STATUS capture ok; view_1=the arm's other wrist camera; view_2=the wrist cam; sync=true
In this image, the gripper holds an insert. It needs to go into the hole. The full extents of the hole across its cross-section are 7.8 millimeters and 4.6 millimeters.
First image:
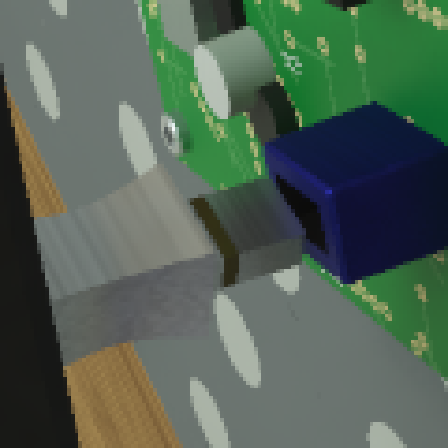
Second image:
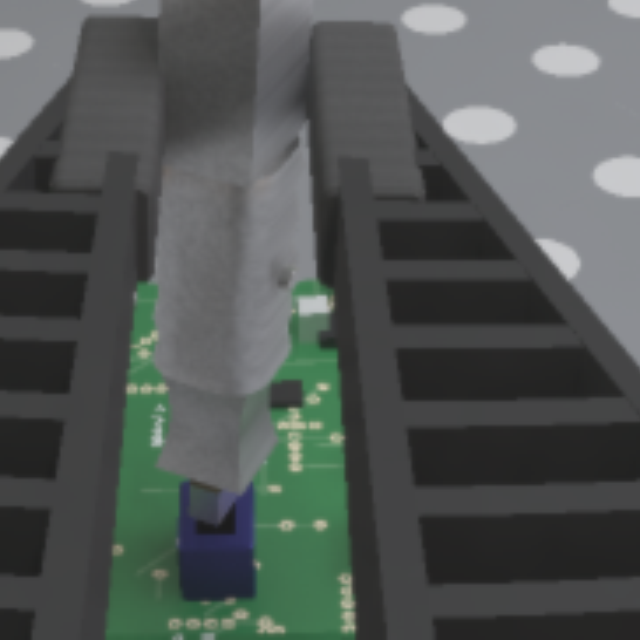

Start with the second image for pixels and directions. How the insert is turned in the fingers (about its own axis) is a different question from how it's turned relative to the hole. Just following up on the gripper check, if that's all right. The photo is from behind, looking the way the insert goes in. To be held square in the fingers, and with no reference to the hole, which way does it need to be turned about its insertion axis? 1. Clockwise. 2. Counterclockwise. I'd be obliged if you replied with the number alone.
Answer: 2

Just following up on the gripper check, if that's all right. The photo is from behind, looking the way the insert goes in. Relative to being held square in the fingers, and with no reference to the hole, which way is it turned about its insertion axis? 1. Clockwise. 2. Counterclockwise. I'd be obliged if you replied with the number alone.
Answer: 1

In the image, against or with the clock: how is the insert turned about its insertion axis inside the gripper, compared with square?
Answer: with the clock

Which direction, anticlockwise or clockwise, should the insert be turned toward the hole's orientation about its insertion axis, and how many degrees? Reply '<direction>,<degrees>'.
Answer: anticlockwise,24

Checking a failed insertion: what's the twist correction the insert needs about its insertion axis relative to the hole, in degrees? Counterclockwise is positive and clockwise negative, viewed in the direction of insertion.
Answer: 24°

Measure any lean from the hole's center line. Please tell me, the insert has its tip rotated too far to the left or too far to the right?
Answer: Too far to the left.

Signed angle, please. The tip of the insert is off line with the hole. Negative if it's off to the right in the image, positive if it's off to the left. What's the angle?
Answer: 4°

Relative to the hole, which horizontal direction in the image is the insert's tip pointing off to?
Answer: Left
